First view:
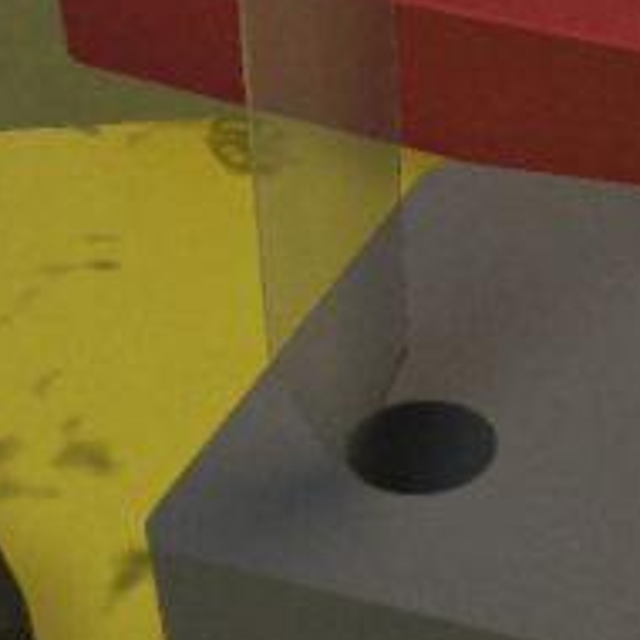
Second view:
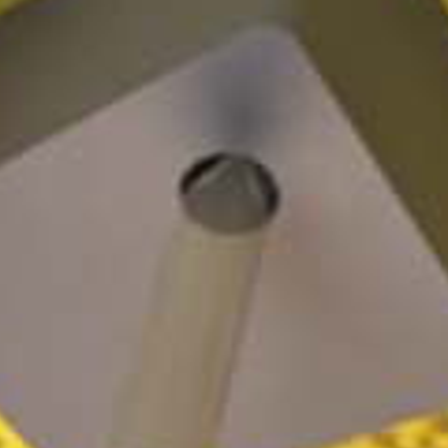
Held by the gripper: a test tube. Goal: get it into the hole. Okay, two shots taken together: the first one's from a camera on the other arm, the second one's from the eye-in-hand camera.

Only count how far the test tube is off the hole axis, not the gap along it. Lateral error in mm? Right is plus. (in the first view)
-6.3 mm
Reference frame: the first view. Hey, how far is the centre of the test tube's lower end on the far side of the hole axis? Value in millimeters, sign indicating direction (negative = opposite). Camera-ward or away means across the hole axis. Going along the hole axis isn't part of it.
-2.1
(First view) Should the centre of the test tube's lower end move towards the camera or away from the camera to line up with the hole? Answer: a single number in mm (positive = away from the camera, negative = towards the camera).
+2.1
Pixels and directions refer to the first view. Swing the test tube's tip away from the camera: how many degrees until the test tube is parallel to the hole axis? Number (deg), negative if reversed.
0
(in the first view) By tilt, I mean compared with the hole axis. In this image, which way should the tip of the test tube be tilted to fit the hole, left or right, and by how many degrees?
Right, 3 degrees
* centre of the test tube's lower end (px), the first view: (343, 450)
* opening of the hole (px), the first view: (421, 446)
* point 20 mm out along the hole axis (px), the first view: (400, 237)
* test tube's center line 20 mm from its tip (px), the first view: (330, 237)
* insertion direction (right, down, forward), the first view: [0.10, 0.91, 0.39]
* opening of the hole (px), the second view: (228, 195)
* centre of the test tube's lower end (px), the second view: (237, 162)
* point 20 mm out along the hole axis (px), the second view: (201, 305)
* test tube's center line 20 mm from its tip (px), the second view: (204, 279)
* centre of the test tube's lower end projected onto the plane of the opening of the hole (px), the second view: (240, 151)
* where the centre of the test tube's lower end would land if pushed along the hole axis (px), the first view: (346, 470)
